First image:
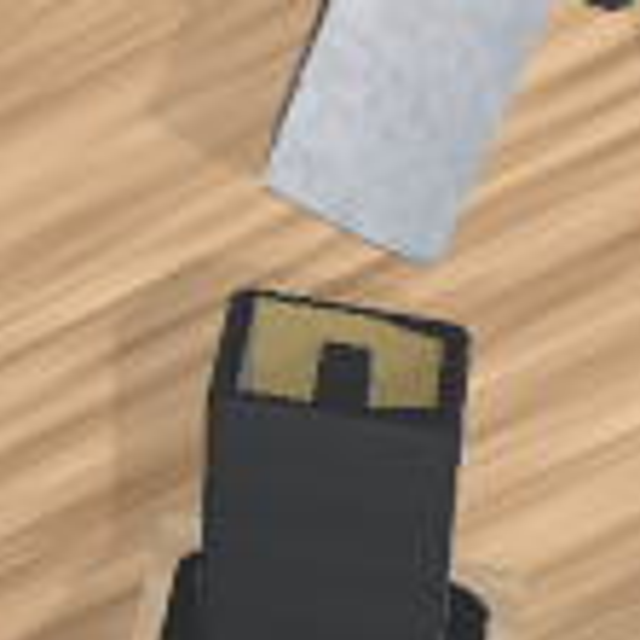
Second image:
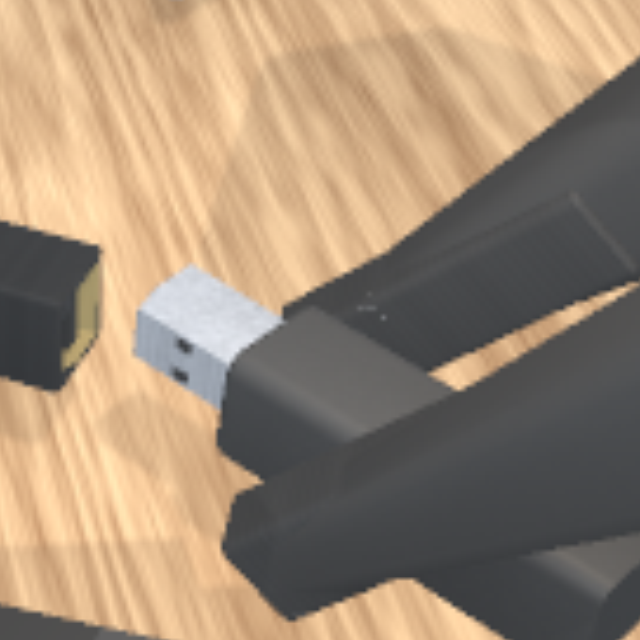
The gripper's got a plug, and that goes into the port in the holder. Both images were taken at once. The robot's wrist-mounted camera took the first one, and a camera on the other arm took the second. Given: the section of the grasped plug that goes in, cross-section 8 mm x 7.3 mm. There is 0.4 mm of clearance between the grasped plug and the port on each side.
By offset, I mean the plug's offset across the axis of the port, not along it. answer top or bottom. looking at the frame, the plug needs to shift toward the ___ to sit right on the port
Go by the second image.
bottom
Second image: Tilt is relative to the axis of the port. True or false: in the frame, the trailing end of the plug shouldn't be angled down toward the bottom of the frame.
True
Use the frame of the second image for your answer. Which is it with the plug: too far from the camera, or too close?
Too close to the camera, 2 mm.
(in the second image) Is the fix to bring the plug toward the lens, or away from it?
Away from the lens, 2 mm.
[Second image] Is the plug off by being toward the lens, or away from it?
Toward the lens, 2 mm.
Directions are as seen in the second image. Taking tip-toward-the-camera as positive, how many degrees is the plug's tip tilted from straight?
-12 degrees
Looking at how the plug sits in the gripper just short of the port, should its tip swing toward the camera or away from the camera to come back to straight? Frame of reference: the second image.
Its tip should swing 12° toward the camera.
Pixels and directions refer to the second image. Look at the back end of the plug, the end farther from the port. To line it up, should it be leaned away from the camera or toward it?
Away
